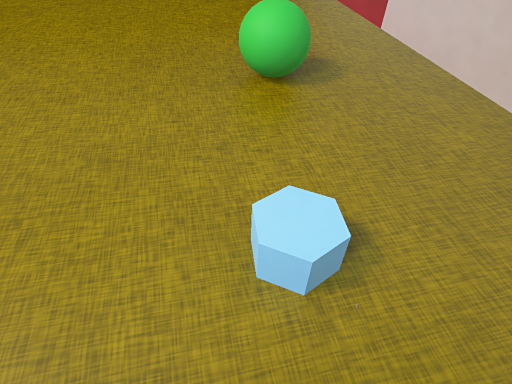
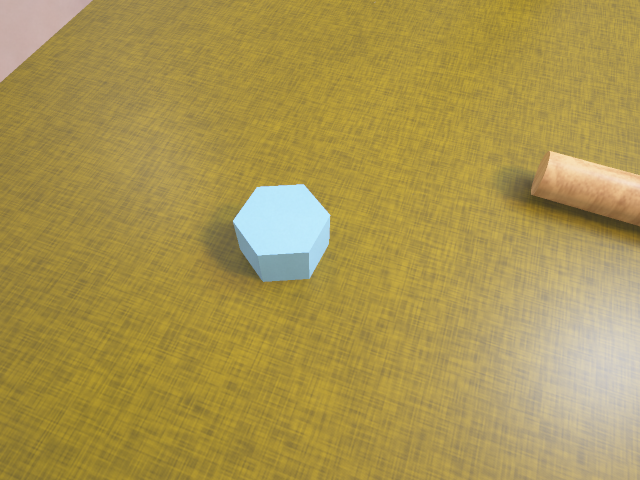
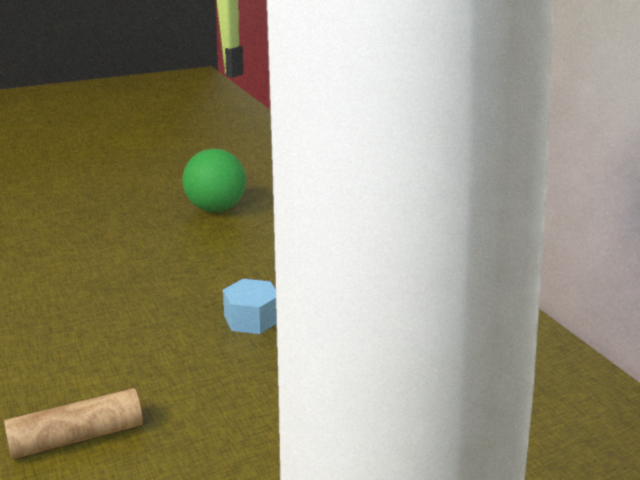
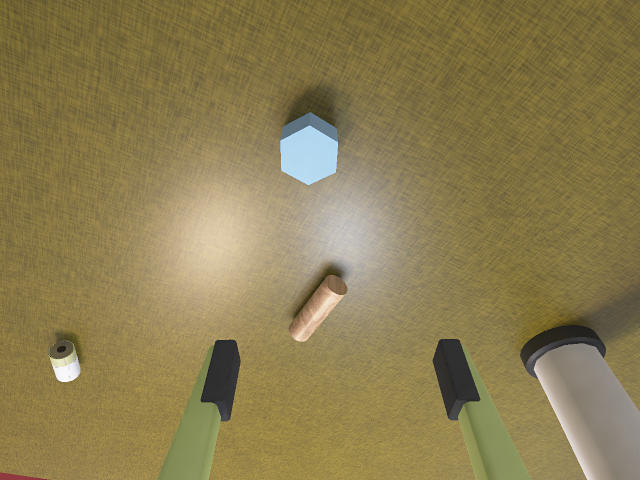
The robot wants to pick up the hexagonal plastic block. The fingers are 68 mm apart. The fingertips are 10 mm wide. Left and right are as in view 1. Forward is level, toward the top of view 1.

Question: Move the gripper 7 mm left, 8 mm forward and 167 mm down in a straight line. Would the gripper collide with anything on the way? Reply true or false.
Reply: false
